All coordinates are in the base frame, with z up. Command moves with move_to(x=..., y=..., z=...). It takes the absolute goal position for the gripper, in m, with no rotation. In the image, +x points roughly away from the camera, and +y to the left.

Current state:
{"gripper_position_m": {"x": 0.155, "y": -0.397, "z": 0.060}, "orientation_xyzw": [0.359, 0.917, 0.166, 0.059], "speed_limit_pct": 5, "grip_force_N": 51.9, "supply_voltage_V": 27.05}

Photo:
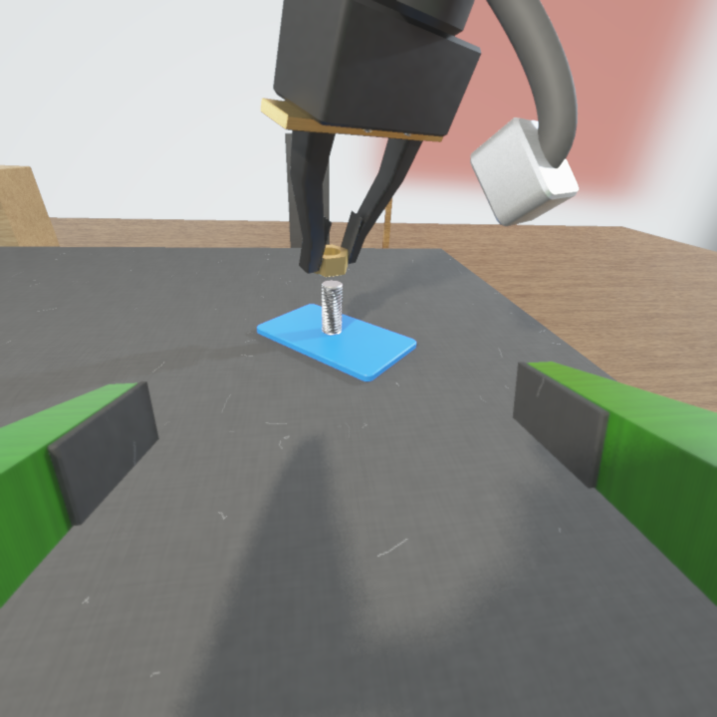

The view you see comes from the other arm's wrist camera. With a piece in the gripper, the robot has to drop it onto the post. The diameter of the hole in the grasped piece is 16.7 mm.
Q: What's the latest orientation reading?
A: [0.359, 0.917, 0.166, 0.059]

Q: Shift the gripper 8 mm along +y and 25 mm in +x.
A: move_to(x=0.180, y=-0.389, z=0.060)
